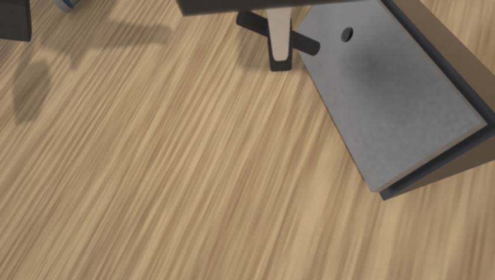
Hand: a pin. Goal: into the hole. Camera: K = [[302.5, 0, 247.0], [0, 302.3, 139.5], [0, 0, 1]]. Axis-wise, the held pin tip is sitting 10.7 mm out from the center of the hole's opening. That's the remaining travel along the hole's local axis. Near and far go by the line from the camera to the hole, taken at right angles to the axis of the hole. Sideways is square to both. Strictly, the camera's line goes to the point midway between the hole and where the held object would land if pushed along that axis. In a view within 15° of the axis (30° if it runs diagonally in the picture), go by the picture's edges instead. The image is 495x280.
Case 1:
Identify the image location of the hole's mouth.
(347, 34)

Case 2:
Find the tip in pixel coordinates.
(315, 48)

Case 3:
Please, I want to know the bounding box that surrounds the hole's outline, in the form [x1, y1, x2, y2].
[341, 26, 353, 42]

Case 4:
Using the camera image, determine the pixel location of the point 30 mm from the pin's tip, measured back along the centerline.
(248, 19)

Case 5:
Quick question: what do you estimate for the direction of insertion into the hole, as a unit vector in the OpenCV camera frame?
[0.85, 0.10, 0.52]

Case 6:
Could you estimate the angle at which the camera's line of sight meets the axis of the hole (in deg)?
46.4°

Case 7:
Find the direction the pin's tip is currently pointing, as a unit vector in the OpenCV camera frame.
[0.85, 0.17, 0.50]

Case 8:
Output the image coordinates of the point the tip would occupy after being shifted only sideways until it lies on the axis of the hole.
(327, 26)

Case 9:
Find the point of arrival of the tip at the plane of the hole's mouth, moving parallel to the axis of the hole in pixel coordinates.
(334, 55)

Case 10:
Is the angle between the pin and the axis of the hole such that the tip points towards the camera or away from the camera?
towards

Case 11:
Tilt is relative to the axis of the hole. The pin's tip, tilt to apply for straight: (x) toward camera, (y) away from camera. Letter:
y

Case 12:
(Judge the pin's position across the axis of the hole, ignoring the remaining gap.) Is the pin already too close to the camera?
No

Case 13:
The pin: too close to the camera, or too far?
Too far

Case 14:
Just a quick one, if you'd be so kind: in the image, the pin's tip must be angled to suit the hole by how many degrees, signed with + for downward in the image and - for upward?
-3.1°

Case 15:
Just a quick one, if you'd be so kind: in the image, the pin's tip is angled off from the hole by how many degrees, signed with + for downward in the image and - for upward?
+3.1°

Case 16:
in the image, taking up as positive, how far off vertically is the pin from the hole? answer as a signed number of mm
-9 mm

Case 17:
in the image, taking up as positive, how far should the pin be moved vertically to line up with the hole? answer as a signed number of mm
+9 mm

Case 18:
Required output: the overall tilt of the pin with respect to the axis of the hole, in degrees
4.3°
